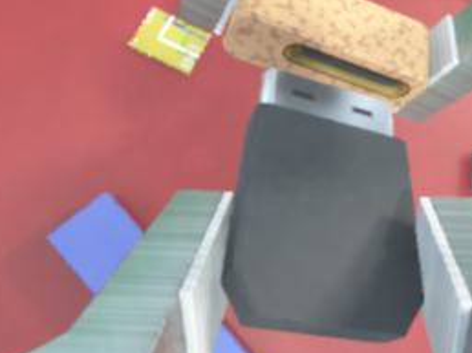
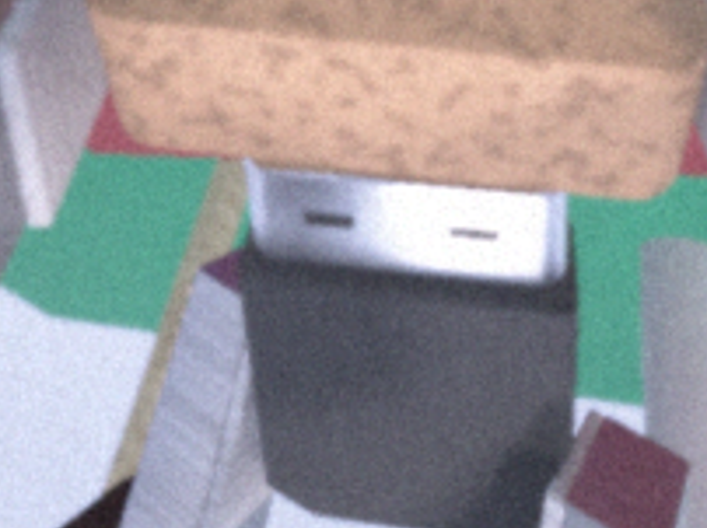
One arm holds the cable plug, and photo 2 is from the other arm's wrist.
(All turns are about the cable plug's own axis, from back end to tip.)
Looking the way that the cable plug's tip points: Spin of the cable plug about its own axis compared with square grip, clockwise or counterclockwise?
clockwise
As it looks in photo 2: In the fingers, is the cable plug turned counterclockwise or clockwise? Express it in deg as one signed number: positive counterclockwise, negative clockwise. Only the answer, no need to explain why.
23
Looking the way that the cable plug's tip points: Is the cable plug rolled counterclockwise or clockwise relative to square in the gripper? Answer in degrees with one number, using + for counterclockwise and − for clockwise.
-23
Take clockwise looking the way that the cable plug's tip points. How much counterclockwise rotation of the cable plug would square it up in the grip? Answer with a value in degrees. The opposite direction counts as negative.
23
